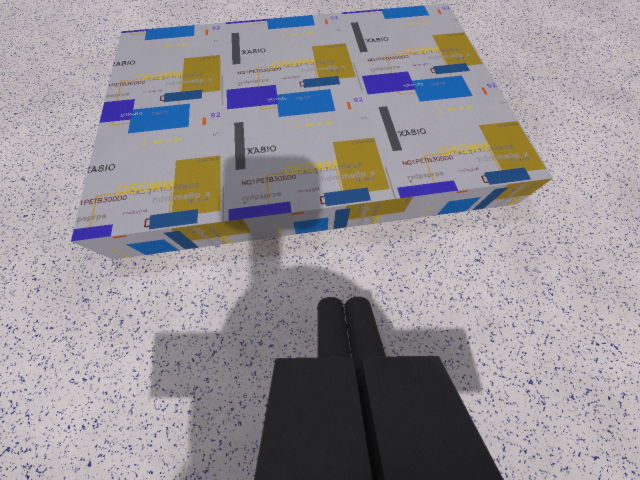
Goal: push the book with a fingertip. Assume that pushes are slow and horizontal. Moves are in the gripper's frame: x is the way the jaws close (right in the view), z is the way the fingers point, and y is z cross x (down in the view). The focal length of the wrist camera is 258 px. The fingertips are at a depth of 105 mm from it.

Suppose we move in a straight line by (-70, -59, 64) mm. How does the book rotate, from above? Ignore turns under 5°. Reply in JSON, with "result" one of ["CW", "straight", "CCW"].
{"result": "CW"}

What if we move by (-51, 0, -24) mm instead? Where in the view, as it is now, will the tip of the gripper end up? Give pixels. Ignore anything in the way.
(190, 355)

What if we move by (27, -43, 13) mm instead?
(413, 191)

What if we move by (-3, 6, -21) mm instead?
(339, 357)

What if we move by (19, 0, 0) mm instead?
(390, 303)
